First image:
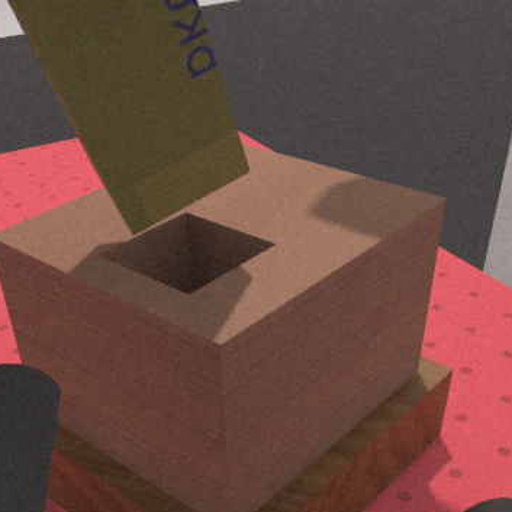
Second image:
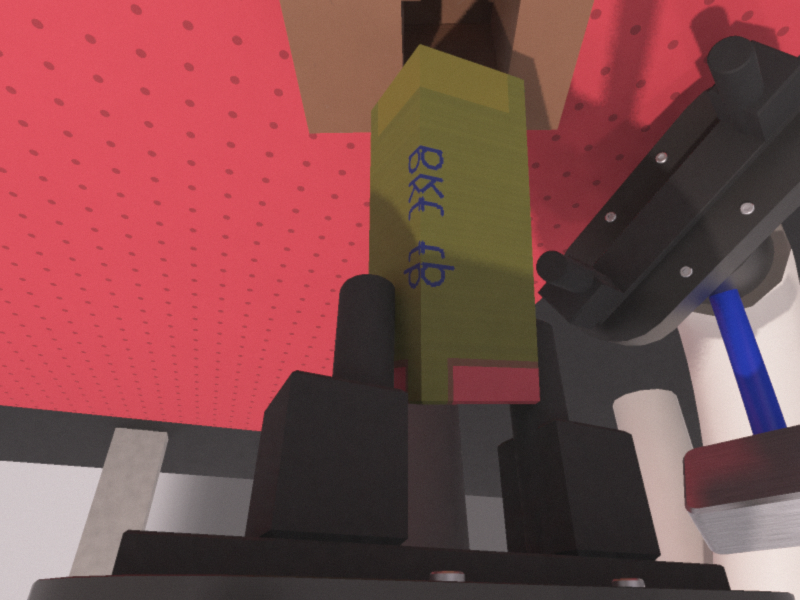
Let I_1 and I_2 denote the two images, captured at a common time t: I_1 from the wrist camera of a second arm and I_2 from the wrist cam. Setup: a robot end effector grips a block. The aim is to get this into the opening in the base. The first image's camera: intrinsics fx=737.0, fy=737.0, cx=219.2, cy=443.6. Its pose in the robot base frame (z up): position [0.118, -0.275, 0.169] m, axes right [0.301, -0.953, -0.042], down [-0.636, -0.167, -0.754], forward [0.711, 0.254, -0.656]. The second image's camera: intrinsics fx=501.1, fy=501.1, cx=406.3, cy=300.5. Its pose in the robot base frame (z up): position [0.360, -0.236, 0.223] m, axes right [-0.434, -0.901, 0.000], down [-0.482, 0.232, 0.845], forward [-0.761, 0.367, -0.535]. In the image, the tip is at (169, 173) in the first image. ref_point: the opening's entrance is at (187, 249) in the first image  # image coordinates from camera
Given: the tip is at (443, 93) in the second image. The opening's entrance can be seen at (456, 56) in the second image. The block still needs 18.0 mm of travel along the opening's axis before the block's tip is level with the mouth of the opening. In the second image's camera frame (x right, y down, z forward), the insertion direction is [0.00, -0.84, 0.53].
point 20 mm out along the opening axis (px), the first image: (181, 169)
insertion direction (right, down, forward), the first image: [0.04, 0.75, 0.66]
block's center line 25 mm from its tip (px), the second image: (444, 180)
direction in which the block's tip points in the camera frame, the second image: [0.00, -0.98, 0.19]
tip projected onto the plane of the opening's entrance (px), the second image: (441, 54)
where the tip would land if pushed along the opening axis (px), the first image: (175, 243)
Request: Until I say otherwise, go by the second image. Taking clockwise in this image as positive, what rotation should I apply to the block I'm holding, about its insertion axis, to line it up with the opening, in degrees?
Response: -27°
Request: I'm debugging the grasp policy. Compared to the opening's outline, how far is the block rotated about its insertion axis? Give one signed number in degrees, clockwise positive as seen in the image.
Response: 27°
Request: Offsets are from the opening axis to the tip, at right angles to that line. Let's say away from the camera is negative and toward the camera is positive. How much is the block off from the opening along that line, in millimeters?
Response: +1.1 mm
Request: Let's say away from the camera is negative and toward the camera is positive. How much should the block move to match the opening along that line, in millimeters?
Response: -1.1 mm
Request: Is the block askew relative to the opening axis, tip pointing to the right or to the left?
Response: right
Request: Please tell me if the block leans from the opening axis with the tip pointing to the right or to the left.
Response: right
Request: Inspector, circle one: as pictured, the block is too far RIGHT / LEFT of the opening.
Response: Left
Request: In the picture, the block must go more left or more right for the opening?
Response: More right
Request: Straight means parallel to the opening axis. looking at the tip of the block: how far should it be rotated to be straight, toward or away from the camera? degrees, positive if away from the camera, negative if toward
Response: +21°
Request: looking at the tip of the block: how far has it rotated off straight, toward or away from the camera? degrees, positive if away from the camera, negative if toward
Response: -21°
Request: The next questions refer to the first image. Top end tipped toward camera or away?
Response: toward
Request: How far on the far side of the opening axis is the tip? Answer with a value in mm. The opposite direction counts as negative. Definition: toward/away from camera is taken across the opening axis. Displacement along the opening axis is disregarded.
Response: 3.7
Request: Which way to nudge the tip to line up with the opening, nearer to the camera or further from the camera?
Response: nearer
